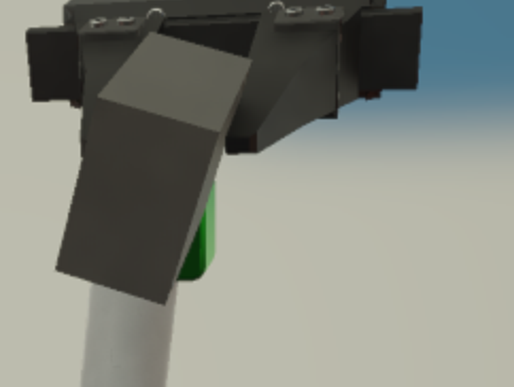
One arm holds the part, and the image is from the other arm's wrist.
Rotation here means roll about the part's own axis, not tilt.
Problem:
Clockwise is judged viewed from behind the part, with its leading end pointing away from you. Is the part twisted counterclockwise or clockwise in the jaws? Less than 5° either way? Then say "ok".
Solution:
counterclockwise
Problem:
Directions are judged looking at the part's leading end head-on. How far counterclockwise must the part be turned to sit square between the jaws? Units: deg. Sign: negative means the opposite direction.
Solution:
18
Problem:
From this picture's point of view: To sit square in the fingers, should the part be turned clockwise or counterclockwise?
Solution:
counterclockwise
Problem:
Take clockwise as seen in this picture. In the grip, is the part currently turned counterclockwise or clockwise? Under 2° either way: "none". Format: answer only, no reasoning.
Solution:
clockwise
